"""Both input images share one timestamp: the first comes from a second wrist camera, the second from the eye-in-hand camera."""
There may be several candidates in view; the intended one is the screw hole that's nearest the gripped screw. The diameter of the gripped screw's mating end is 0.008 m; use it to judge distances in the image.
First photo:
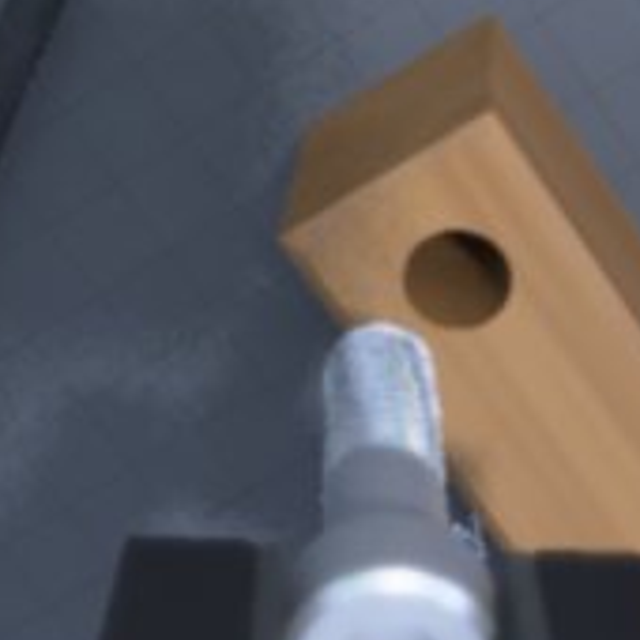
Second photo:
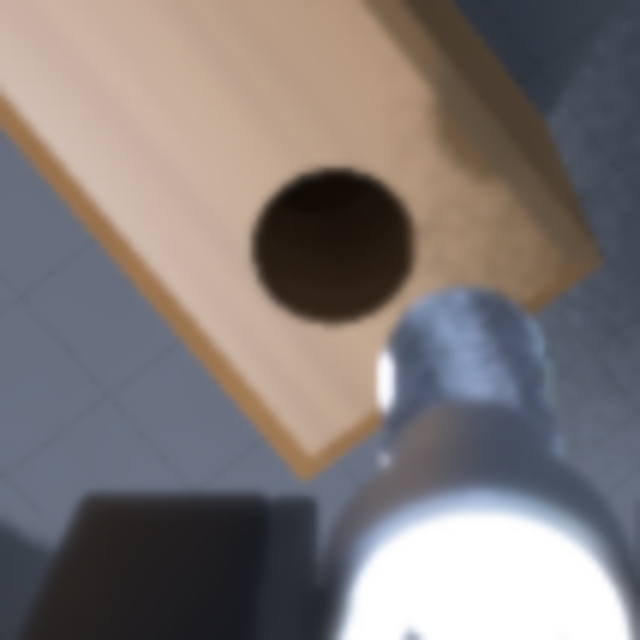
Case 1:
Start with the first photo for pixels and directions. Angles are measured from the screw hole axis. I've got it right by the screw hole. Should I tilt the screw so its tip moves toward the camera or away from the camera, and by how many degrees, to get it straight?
Tip away from the camera, 2°
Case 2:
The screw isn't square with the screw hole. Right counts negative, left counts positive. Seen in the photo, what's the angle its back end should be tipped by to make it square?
4°
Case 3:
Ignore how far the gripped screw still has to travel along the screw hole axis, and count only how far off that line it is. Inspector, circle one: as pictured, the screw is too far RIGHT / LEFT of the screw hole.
Left
